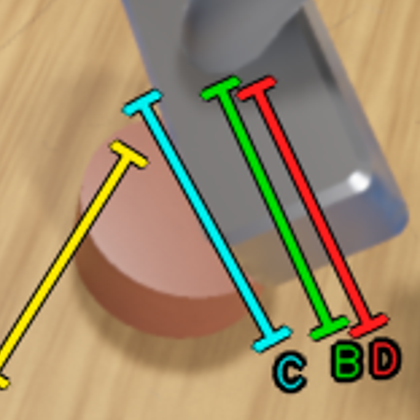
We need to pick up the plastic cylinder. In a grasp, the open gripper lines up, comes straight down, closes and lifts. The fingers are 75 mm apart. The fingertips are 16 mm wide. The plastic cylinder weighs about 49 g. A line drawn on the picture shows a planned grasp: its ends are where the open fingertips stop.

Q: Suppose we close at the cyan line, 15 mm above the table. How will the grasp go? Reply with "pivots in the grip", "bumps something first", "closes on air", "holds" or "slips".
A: holds
